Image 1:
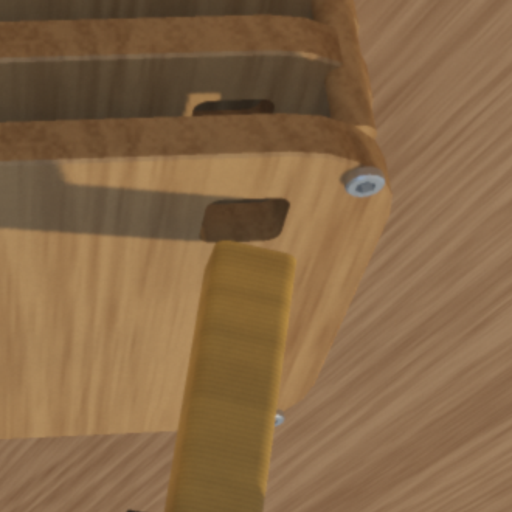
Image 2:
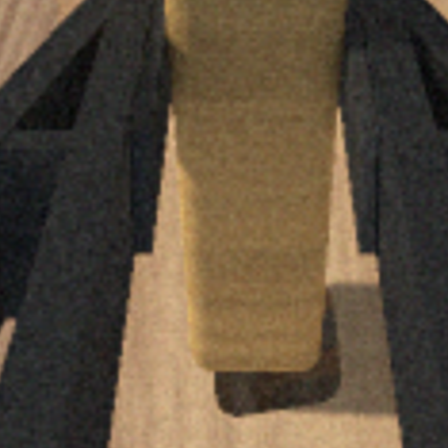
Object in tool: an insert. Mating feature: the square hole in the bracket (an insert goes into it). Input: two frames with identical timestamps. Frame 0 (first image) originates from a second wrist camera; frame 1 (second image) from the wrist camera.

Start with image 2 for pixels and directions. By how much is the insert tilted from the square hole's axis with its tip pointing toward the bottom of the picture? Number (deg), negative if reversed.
2
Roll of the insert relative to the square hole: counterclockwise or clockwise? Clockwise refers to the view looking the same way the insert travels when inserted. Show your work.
Across its tip, its midline runs from (191, 310) to (319, 310)
Matched to the square hole, that would run from (191, 315) to (319, 306)
So it's rolled about 4° clockwise
Final answer: Clockwise
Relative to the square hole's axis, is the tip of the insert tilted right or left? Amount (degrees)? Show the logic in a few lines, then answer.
Tip at (255, 310)
30 mm back along its center line: (255, 110)
If it were straight, that would be at (139, 128)
The difference has a component of 112.4 px right
At about 15.08 px/mm, that's 112.4 / 15.08 = 7.5 mm
Its back end leans asin(7.5 / 30) = 14° that way, so its tip points left
Final answer: Left, 14°
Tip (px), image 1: (249, 266)
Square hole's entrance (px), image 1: (244, 220)
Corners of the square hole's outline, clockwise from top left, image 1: (207, 200), (293, 197), (278, 240), (197, 243)
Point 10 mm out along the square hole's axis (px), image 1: (254, 292)
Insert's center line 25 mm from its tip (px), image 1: (221, 455)
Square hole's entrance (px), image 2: (275, 347)
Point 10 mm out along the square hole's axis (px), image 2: (243, 298)
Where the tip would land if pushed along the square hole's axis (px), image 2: (273, 339)
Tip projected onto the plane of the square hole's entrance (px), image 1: (243, 223)
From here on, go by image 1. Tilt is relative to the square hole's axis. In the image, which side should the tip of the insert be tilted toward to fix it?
Left
